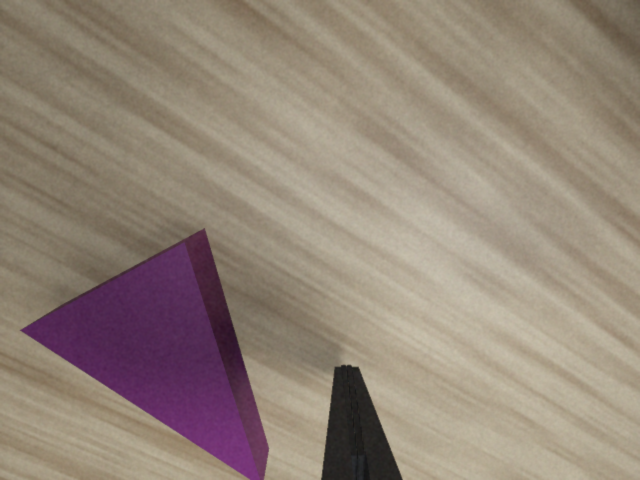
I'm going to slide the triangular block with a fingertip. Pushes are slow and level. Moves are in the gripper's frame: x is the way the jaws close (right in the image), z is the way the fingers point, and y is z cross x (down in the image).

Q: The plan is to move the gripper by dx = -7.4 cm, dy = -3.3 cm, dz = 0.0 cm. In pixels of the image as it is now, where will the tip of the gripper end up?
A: [144, 308]

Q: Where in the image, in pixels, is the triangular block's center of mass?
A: [173, 350]

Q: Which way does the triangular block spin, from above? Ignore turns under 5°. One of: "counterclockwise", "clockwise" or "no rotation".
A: counterclockwise
